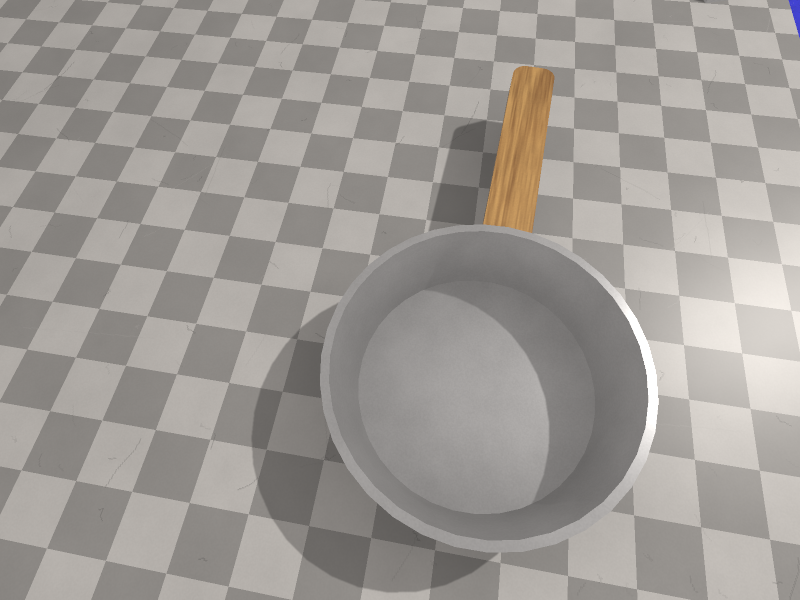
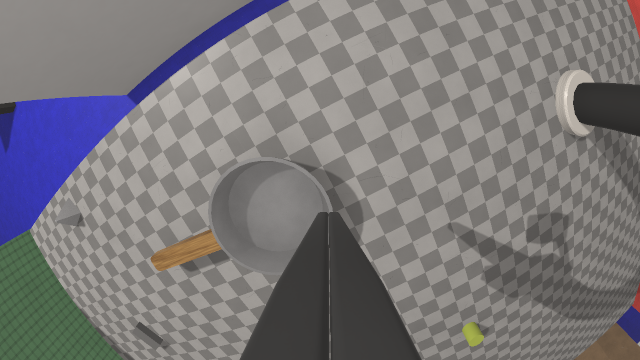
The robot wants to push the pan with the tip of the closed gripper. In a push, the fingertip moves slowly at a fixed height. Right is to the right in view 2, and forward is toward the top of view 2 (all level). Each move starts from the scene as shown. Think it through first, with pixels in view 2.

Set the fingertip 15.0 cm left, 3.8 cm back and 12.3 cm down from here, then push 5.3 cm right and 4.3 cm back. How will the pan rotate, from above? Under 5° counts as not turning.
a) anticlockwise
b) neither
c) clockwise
Center of mass: [264, 215]
Path: [187, 201] to [236, 240]
Looking along the push, its line passes 3.9 cm right of the center of mass.
Pushing on the right turns it counterclockwise.
Answer: a

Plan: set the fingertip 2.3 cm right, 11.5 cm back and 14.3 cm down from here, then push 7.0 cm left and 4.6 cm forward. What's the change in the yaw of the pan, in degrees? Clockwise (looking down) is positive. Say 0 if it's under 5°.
Center of mass: [264, 215]
Path: [346, 260] to [284, 223]
Looking along the push, its line passes 0.1 cm right of the center of mass.
That leaves almost no lever to turn it.
Answer: 0
